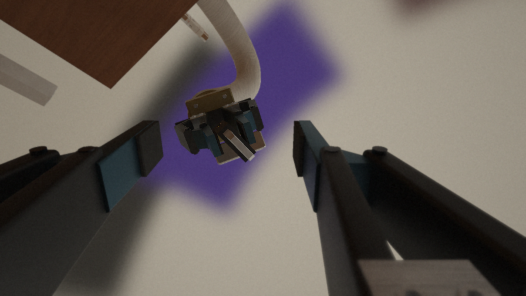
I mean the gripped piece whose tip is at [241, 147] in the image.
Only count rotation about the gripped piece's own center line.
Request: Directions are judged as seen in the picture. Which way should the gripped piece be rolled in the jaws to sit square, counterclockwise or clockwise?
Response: clockwise
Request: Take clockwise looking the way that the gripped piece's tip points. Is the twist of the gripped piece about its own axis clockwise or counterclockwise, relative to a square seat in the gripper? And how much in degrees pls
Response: clockwise, 25°
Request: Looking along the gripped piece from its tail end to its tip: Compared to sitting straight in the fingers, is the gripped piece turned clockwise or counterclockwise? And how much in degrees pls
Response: clockwise, 25°
